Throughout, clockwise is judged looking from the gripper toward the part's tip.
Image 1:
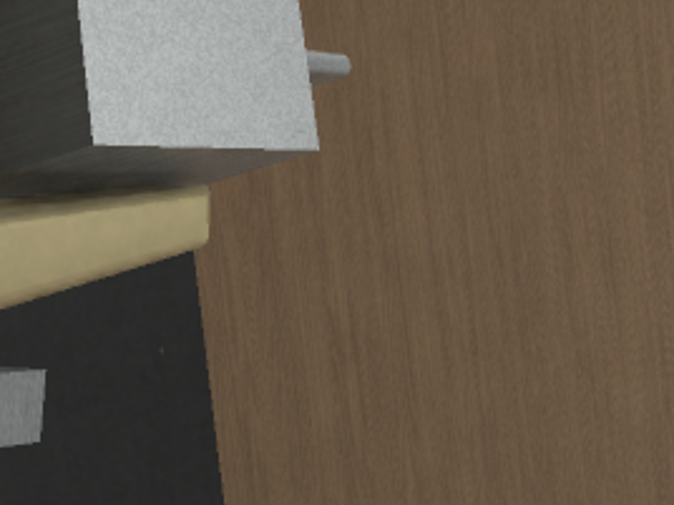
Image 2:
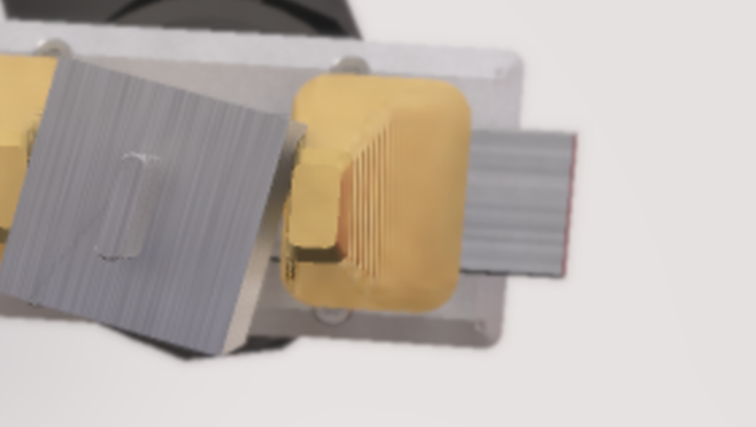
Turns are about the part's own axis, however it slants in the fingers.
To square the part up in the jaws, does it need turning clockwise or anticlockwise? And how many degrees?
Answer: 12 degrees clockwise
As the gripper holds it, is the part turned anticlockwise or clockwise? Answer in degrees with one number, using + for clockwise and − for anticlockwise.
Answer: -12
